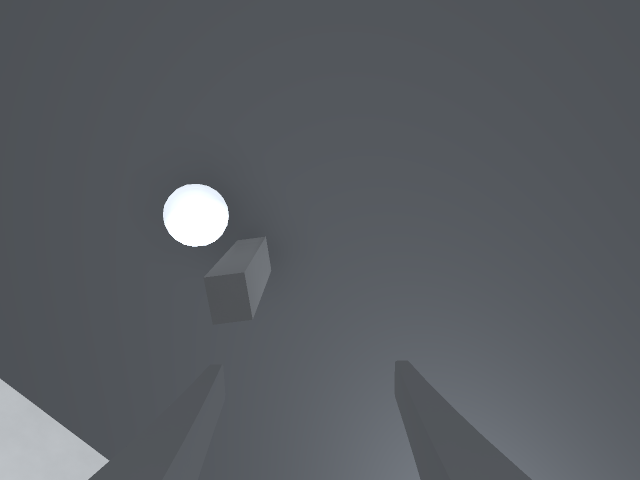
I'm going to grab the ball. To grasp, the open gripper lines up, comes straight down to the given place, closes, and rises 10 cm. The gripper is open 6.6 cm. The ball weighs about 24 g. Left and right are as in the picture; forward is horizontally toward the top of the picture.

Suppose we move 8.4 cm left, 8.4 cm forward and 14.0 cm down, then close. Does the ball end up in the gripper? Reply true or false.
false

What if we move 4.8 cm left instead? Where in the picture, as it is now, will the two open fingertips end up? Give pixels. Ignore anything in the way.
(99, 381) and (270, 377)

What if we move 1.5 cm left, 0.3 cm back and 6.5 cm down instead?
(224, 319) and (344, 317)

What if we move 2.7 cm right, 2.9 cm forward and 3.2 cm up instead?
(289, 350) and (511, 345)

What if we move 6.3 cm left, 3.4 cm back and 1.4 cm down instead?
(90, 434) and (241, 431)
